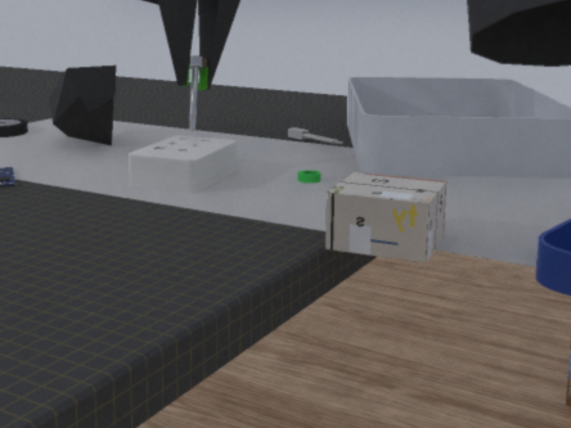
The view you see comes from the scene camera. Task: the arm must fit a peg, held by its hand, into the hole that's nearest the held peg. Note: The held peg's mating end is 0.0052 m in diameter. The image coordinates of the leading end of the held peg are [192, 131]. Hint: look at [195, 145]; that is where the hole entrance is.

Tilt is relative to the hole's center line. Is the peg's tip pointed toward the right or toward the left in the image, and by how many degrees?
Toward the left, 3°
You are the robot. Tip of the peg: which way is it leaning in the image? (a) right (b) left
b
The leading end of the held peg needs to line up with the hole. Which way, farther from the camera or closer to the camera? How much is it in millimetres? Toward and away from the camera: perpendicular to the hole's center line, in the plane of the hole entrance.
Can't tell exactly from this view: probably between 11 mm closer and 10 mm farther. I'd look again from closer, or from another side.
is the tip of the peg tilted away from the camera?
no
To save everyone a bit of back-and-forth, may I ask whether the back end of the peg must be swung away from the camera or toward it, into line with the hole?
Toward
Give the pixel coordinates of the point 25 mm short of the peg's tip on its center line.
[193, 98]
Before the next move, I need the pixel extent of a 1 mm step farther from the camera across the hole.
0.3
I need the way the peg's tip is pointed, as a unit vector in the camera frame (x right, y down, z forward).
[-0.04, 0.99, -0.12]
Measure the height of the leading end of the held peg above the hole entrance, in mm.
10
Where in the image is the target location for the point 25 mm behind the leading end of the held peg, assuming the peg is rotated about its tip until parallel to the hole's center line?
[191, 98]
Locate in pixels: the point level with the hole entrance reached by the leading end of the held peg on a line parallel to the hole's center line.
[192, 144]
